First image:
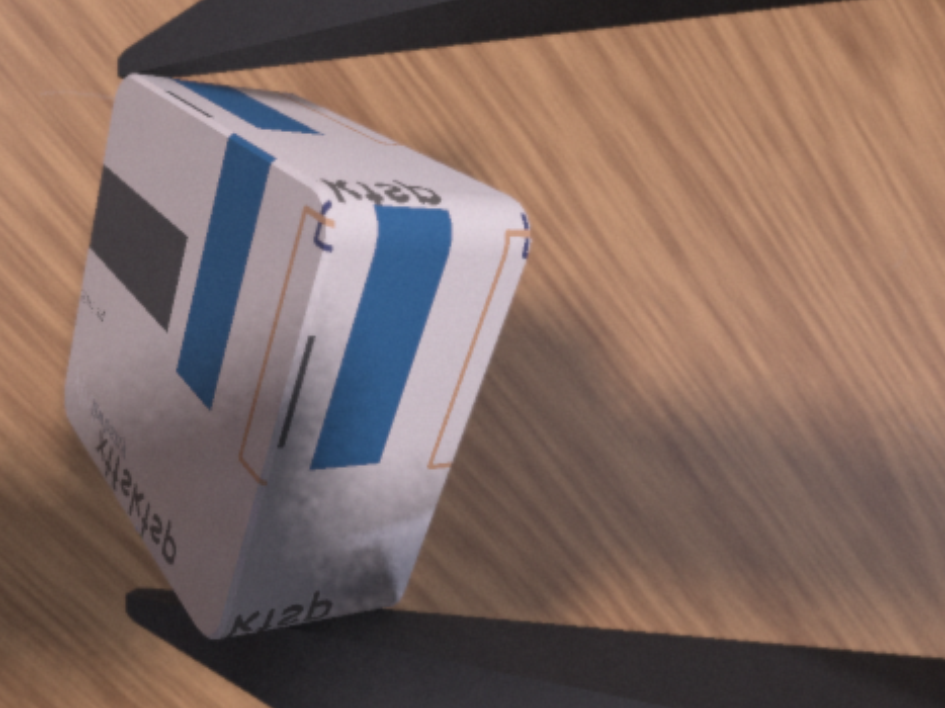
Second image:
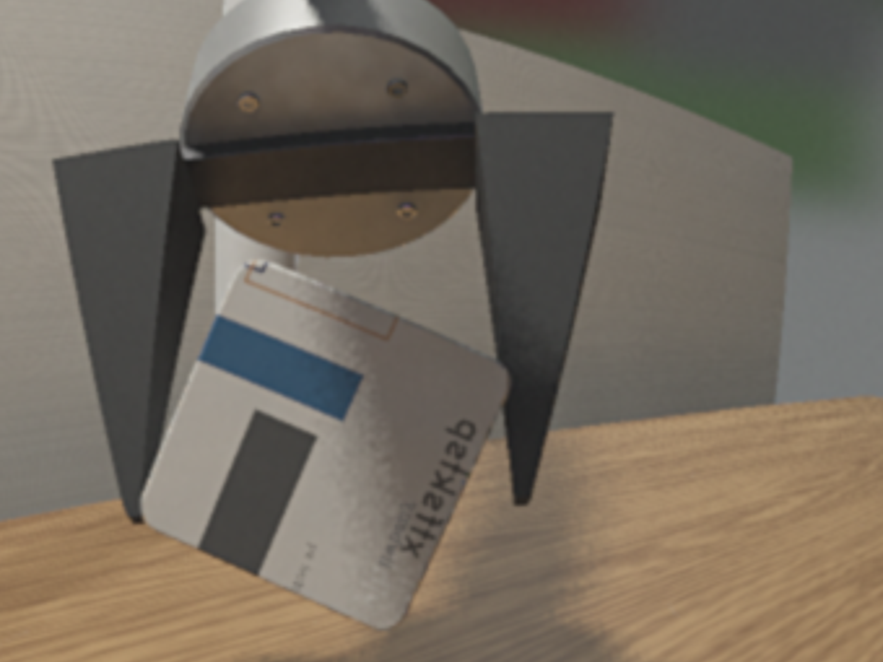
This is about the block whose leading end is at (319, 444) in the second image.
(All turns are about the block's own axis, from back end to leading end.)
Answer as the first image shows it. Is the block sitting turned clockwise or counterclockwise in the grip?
Clockwise
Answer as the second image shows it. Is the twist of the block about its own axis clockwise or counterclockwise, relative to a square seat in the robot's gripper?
Clockwise
